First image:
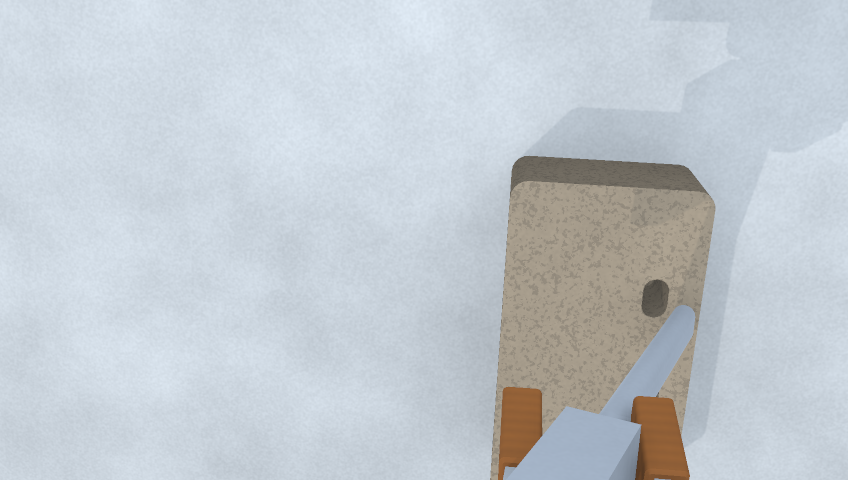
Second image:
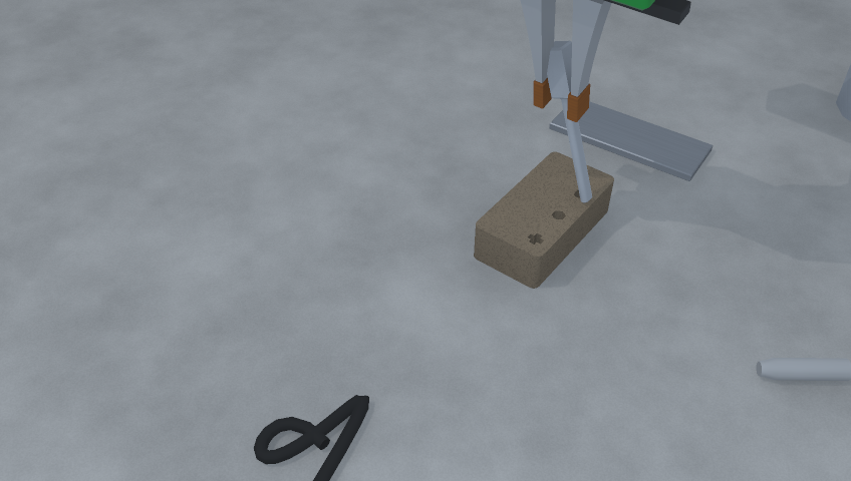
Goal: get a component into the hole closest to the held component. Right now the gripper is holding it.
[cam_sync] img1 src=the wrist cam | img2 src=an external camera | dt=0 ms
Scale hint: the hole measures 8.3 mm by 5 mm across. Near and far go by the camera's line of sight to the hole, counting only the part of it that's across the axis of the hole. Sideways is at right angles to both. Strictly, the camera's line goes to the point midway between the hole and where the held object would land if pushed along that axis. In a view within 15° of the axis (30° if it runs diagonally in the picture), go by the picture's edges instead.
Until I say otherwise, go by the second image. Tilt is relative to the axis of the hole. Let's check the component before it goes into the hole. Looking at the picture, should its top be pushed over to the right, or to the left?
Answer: Right

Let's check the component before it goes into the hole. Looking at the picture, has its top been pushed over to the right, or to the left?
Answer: Left

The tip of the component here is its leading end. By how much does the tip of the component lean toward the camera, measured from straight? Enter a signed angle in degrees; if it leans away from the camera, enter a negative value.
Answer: 11°

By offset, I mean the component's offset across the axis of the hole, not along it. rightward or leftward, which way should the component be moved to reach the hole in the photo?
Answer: leftward

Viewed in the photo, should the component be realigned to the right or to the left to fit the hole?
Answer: Left

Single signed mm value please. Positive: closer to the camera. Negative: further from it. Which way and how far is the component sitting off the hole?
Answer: 6
